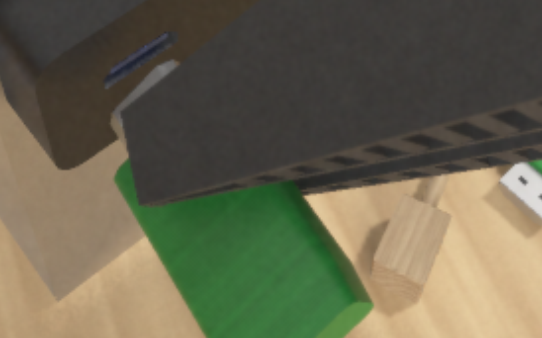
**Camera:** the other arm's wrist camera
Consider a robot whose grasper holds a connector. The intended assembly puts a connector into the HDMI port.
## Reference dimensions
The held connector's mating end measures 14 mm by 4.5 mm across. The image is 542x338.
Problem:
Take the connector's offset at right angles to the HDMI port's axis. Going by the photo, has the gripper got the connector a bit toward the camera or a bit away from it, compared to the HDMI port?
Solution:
A bit toward the camera, 2.7 mm.
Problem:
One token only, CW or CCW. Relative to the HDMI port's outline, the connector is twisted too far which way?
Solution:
CCW
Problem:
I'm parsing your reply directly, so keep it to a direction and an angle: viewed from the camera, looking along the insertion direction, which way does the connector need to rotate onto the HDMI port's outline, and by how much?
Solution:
clockwise 34.0°
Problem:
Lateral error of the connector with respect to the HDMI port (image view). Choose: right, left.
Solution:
Left
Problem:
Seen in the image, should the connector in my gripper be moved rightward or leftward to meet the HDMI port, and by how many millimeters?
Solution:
Rightward, 3.4 mm
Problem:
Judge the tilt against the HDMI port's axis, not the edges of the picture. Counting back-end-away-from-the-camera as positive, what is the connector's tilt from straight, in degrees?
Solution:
-5.4 degrees
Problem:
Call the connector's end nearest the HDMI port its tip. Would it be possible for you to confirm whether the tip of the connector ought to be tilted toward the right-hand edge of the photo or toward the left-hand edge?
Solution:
It ought to be tilted toward the left-hand edge.
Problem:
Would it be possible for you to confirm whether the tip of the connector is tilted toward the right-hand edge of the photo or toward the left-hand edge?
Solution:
It is tilted toward the right-hand edge.
